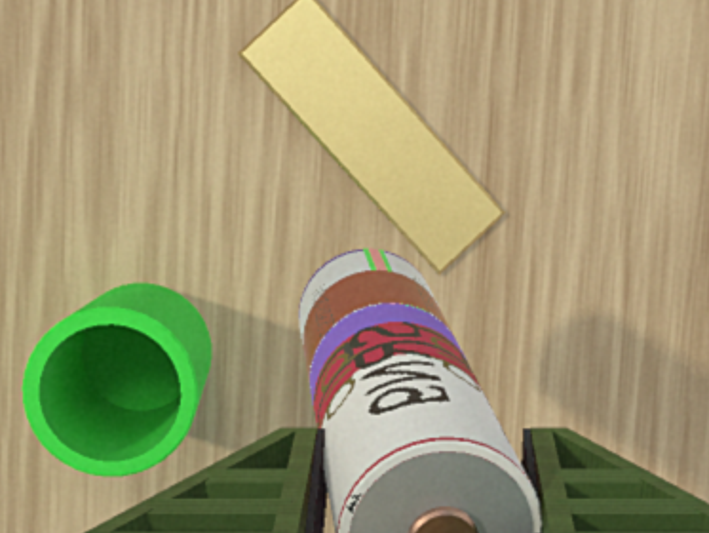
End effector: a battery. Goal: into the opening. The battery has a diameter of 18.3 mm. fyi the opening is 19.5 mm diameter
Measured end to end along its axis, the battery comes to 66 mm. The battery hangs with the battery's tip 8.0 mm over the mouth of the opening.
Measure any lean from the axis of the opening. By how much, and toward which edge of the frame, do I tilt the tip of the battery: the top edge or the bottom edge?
12° toward the bottom edge
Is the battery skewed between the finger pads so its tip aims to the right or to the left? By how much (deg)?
left, 8°
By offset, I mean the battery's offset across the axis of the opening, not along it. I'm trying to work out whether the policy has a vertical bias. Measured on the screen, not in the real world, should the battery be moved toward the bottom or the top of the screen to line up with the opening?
Bottom
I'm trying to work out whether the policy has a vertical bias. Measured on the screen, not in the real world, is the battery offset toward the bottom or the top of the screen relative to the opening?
Top
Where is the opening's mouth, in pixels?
(110, 393)
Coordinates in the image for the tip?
(366, 313)
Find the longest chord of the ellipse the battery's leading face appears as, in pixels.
135 px
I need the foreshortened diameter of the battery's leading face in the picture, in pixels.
128 px
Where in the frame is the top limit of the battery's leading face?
(367, 247)
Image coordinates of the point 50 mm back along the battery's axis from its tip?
(418, 467)
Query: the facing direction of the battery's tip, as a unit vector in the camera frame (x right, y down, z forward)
[-0.14, -0.35, 0.92]
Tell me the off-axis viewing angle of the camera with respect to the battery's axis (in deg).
19°
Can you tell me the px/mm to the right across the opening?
7.3
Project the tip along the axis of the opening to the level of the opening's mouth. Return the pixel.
(362, 308)
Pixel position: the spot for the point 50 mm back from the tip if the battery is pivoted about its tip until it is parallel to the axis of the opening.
(405, 363)
